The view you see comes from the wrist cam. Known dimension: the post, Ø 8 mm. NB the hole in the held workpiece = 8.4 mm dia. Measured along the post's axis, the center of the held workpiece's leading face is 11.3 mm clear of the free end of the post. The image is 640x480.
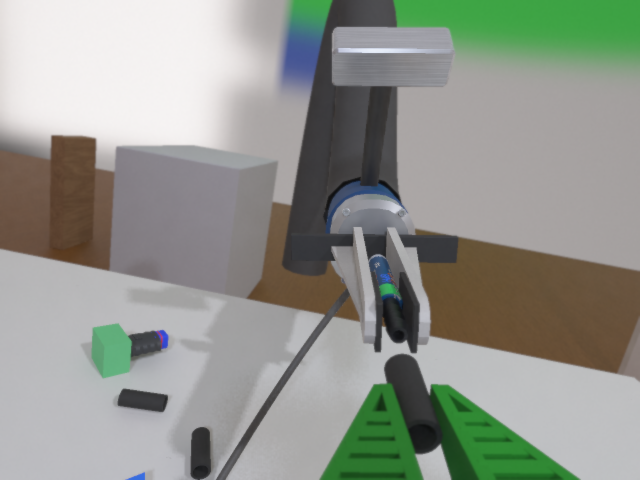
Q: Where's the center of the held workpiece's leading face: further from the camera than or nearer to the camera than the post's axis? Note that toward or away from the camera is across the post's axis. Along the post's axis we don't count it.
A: further
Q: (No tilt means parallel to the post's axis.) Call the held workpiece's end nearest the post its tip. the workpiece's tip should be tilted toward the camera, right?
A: no
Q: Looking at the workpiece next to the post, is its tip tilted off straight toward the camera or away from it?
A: Its tip is tilted off toward the camera.
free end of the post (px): [398, 335]
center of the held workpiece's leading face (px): [401, 368]
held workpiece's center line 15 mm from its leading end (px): [410, 399]
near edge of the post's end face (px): [396, 327]
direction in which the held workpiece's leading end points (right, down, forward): [0.02, -0.31, 0.95]
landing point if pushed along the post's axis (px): [396, 350]
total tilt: 5 degrees
